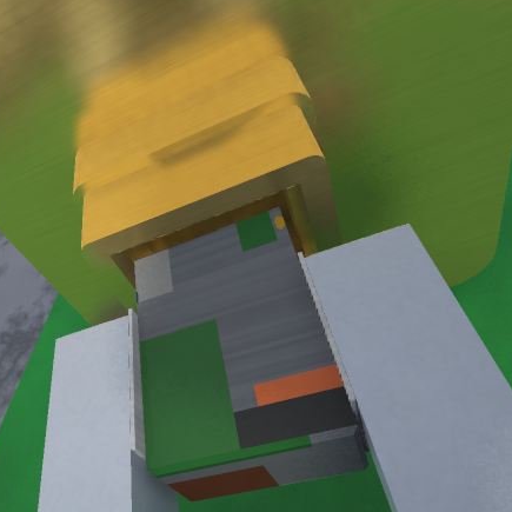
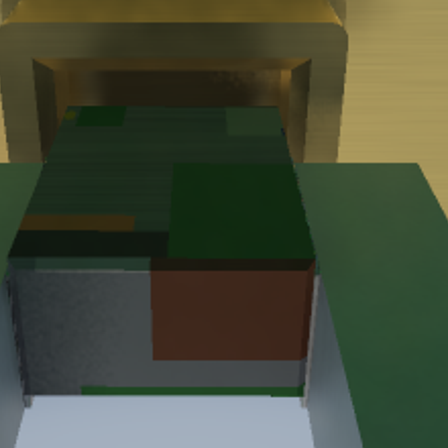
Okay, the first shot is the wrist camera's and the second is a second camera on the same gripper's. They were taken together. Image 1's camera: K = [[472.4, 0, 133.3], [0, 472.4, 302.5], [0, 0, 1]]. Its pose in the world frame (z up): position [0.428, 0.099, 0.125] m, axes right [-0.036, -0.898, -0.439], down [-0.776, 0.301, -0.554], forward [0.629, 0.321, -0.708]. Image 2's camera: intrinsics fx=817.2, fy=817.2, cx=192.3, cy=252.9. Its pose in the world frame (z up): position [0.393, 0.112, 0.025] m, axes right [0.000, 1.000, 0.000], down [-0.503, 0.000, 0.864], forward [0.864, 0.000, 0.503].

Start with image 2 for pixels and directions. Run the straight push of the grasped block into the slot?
Not yet. Shift the grasped block 2 mm toward the viewer. Then slide it straight in.

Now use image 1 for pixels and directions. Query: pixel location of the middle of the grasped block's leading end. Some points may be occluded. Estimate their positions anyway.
(216, 258)

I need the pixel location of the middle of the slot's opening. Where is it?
(219, 263)

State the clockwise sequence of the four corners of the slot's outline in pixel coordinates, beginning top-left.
(125, 258), (289, 197), (309, 267), (165, 313)

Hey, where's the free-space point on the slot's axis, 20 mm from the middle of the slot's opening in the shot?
(239, 360)

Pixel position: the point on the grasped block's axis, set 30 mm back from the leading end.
(250, 421)

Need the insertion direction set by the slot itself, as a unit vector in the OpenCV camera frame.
[-0.04, -0.78, 0.63]

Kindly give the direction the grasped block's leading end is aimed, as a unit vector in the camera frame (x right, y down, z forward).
[-0.04, -0.78, 0.63]

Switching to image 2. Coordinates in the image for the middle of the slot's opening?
(172, 145)

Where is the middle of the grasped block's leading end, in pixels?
(173, 159)

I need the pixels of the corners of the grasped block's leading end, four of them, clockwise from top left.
(75, 109), (271, 109), (266, 205), (82, 205)

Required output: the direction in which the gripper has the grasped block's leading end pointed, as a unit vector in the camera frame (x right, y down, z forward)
[0.00, -0.50, 0.87]

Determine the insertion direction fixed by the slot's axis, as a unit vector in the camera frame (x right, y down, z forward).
[0.00, -0.50, 0.86]

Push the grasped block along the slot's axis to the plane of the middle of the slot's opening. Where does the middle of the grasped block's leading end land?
(173, 158)

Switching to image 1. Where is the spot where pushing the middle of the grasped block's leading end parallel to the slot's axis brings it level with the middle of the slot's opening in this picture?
(215, 257)
